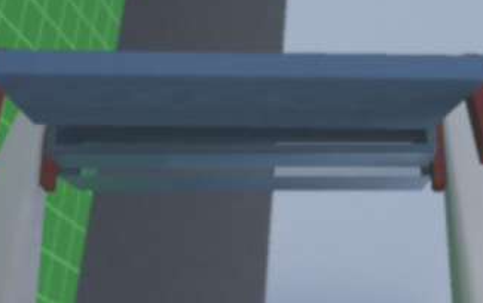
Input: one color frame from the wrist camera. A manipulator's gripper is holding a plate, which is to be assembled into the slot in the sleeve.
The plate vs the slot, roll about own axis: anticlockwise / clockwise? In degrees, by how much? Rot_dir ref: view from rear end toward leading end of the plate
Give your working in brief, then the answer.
Across its leading end, its midline runs from [35, 115] to [431, 119]
Matched to the slot, that would run from [35, 115] to [431, 119]
So it's rolled about 0°
Final answer: 0 degrees

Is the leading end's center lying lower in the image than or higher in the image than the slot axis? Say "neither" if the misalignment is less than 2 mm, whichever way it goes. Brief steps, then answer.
Leading end at [234, 117], slot at [238, 132]
Gap along the axis ≈ 13.2 mm
Pushed straight in, it lands at [238, 132]
Its miss has a component of 0.0 px toward the top of the picture
Scale that way ≈ 5.39 px/mm
Offset = 0.0 / 5.39 = 0.0 mm
Final answer: neither

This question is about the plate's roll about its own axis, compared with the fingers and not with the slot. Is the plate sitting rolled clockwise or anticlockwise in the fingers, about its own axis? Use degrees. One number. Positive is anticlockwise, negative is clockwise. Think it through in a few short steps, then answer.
Across its leading end, its midline runs from [35, 115] to [431, 119]
Square in the fingers, that would run from [35, 115] to [431, 119]
So it's rolled about 0°
Final answer: 0

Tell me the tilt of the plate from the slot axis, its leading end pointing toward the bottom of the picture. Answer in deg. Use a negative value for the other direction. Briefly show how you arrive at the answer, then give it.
Leading end at [234, 117]
30 mm back along its center line: [236, 77]
If it were straight, that would be at [220, 73]
The difference has a component of 3.6 px toward the bottom of the picture
At about 6.79 px/mm, that's 3.6 / 6.79 = 0.5 mm
Its rear end leans asin(0.5 / 30) = 1° that way, so its leading end points toward the top of the picture
Final answer: -1

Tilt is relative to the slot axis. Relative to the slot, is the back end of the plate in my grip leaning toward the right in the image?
Yes
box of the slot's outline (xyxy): [54, 121, 426, 143]
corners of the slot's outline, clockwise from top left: [55, 122], [425, 121], [426, 142], [54, 143]
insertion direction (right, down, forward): [0.06, 0.37, 0.93]
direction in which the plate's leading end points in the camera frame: [-0.02, 0.35, 0.94]
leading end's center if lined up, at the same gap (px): [234, 117]
